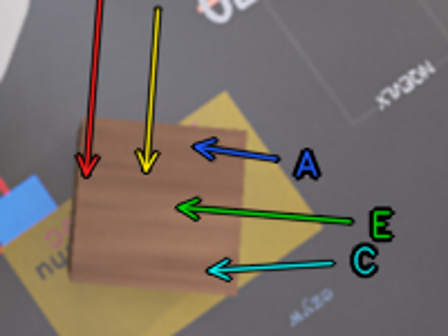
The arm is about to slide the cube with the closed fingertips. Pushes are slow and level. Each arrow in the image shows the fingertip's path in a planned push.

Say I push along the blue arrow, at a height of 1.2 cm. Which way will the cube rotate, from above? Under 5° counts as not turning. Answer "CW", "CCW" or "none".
CCW
